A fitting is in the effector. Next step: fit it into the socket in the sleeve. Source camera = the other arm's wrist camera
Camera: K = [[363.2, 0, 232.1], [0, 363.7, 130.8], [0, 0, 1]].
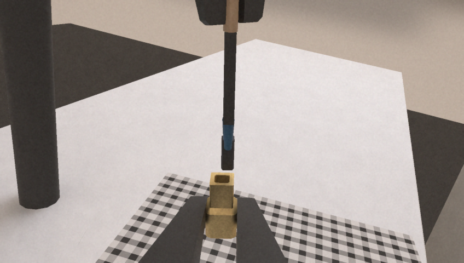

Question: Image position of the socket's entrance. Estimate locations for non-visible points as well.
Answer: (222, 178)
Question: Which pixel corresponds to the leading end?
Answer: (227, 167)
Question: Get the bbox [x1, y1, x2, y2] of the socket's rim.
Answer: [214, 174, 229, 182]
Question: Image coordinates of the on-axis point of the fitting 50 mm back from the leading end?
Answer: (230, 25)
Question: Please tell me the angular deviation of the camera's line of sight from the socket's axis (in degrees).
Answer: 58°
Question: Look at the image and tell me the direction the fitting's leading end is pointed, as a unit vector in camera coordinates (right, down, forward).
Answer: [-0.03, 0.93, 0.37]
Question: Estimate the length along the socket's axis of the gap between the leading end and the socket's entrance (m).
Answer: 0.0028 m
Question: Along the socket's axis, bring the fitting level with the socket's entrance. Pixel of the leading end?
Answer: (227, 174)
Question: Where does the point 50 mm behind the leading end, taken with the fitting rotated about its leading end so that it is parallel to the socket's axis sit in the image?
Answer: (230, 26)
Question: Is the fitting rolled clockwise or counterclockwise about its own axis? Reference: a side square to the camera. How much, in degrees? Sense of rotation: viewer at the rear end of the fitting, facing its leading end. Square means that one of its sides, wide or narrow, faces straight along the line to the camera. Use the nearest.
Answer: Can't tell exactly from this view: somewhere between 7° clockwise and 28° counterclockwise. A closer look or another angle would help.
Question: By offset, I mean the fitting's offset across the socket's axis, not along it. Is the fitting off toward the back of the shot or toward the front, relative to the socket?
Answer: Toward the back
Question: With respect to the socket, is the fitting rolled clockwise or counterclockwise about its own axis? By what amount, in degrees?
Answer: Hard to tell from this view: somewhere between 13° clockwise and 21° counterclockwise. I'd look again from closer, or from another side.
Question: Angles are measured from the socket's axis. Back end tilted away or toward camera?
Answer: away
